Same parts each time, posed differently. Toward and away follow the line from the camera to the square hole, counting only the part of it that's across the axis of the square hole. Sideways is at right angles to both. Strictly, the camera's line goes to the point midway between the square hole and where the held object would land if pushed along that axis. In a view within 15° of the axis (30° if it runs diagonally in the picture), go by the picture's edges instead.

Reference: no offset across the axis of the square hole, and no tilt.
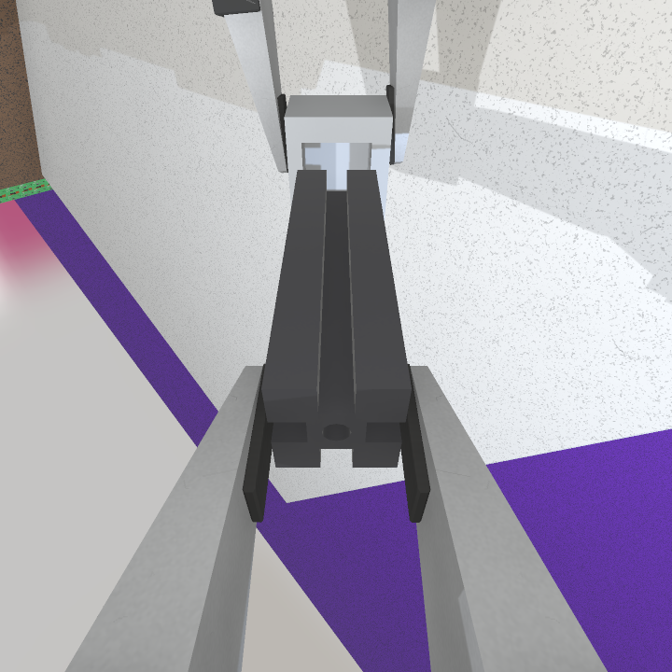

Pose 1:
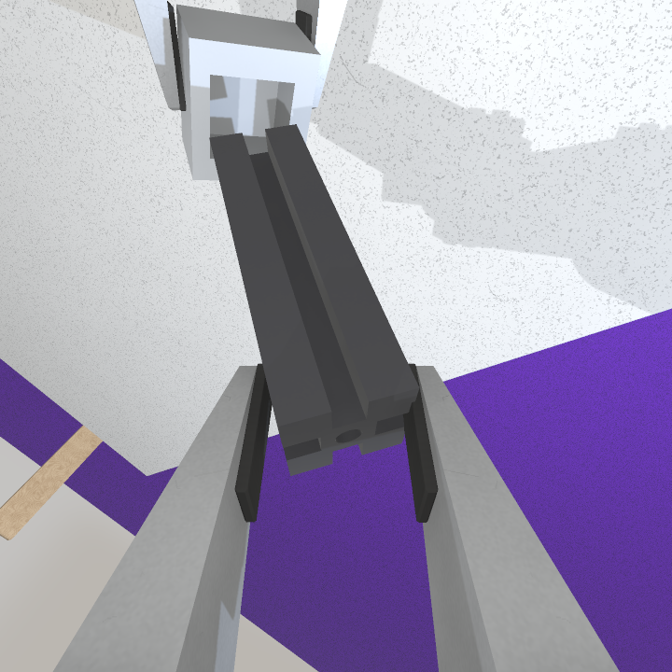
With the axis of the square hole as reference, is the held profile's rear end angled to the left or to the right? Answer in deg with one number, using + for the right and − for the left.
-3

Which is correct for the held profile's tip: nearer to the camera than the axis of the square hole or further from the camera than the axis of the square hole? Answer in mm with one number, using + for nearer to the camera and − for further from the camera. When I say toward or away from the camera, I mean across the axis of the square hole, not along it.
-7.5

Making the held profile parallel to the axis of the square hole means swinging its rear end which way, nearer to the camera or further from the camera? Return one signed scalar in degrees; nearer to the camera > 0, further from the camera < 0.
0

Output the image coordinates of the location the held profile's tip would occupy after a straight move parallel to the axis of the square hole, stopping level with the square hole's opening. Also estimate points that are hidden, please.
[248, 144]

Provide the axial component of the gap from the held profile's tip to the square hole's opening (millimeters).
19.0 mm

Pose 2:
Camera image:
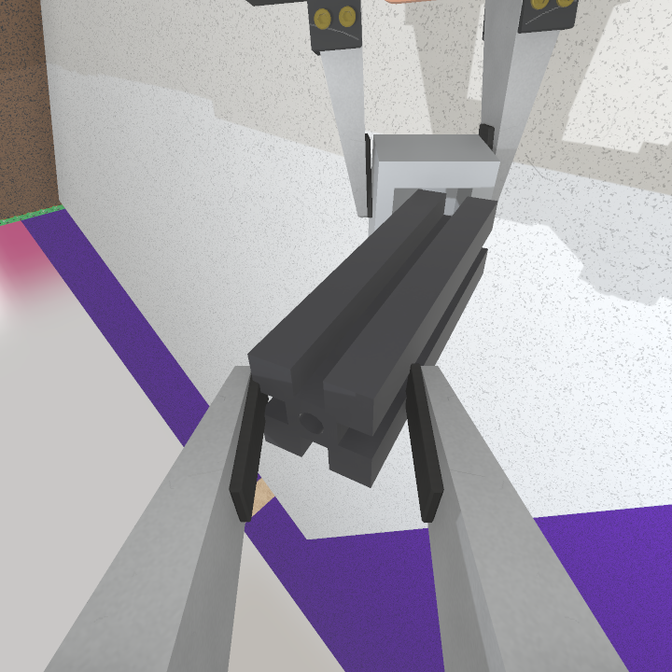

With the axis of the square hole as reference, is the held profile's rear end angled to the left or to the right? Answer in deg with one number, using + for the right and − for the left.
-24

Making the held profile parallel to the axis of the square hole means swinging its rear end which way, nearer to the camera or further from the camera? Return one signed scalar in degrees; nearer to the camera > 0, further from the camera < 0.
-15

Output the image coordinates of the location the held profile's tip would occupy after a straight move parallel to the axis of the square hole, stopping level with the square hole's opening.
[447, 223]

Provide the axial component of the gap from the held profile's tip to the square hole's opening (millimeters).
7.8 mm

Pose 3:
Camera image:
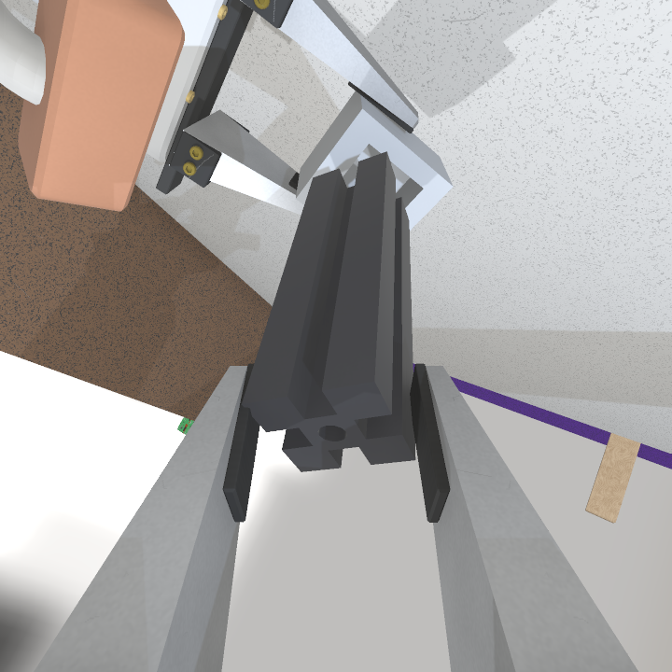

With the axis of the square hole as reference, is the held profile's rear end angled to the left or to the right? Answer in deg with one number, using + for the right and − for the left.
-6

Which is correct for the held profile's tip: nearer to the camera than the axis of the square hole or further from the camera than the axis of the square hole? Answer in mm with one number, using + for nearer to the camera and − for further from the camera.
+5.0

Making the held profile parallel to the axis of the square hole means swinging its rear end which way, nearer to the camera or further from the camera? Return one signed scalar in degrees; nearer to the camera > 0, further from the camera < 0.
+1

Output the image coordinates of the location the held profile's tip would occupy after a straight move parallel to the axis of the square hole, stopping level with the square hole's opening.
[360, 185]

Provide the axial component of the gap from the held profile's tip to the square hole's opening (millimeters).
13.3 mm

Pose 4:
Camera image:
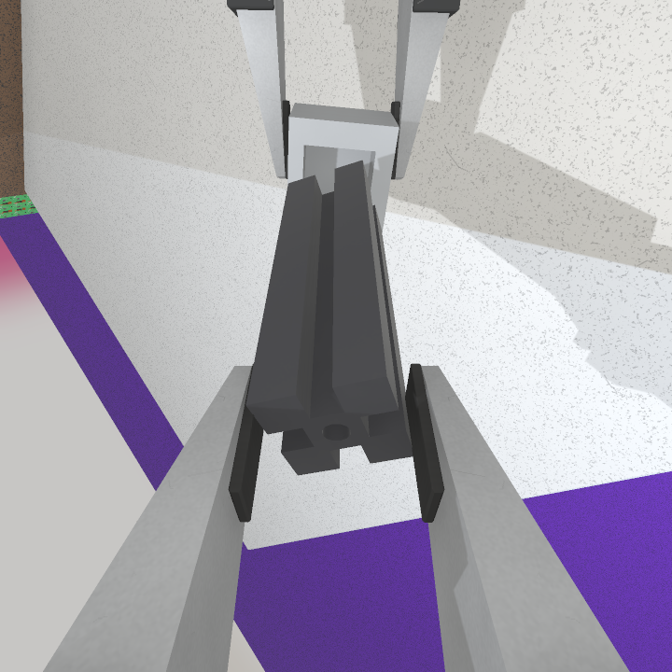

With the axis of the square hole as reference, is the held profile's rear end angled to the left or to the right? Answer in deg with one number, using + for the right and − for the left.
0

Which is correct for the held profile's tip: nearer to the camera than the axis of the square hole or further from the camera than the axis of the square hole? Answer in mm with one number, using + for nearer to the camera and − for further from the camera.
-2.2

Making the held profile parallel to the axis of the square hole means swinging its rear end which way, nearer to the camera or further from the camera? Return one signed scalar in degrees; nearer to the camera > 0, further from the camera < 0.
+6

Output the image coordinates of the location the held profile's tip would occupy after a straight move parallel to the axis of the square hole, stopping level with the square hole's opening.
[336, 189]

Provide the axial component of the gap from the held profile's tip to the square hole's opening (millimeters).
21.2 mm

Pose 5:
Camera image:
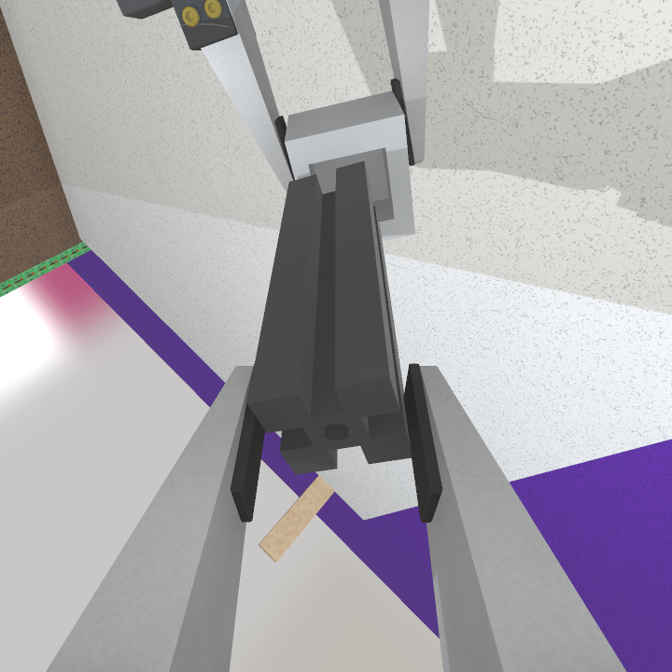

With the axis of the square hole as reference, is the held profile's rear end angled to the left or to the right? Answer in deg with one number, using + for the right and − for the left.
-2

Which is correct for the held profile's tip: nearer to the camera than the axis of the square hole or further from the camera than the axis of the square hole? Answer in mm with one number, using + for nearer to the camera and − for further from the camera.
-2.8

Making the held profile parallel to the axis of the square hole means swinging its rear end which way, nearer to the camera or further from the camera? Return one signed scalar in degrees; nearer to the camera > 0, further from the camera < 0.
0

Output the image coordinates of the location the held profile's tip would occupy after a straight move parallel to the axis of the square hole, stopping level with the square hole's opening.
[336, 201]

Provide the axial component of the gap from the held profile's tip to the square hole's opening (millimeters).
4.5 mm

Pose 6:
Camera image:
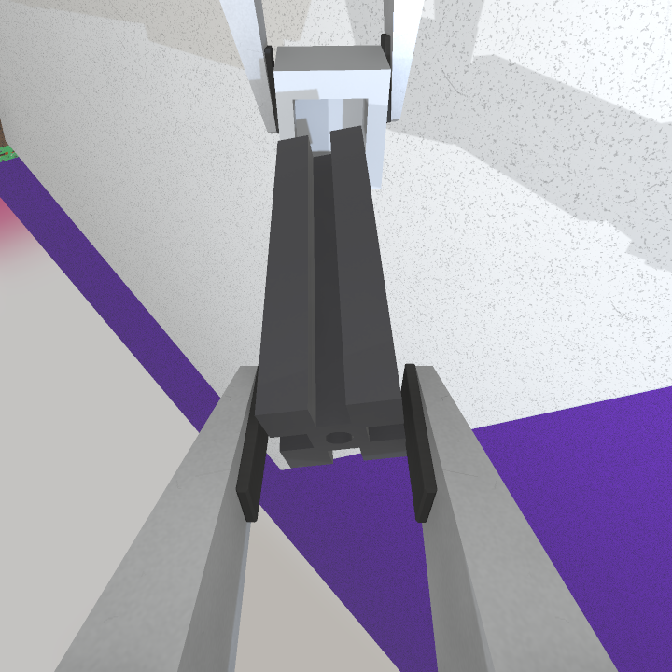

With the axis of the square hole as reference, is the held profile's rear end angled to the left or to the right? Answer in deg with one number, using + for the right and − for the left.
-1

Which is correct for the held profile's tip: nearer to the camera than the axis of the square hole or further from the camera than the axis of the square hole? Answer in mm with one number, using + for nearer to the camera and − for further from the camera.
+0.2

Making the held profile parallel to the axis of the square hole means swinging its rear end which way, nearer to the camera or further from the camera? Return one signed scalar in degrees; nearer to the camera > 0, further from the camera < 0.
+5

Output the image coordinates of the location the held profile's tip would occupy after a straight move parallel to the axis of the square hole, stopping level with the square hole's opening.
[324, 137]

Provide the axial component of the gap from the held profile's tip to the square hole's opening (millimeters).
29.8 mm

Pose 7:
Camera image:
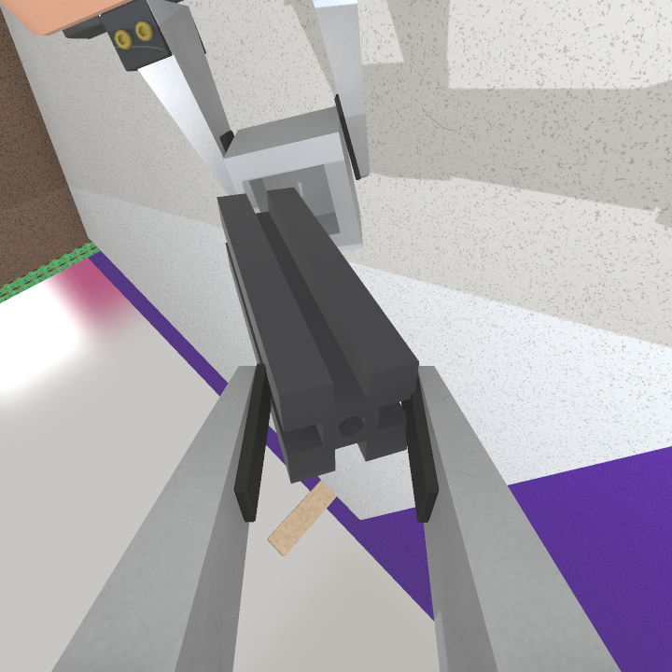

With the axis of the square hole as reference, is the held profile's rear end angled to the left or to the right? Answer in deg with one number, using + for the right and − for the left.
+17

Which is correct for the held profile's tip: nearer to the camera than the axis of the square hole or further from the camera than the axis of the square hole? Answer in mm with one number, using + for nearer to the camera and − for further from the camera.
-8.9

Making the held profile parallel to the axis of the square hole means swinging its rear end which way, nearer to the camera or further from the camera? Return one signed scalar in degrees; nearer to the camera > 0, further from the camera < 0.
-9

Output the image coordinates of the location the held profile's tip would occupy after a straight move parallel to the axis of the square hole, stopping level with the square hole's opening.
[263, 219]

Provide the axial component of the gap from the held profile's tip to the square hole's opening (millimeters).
7.3 mm
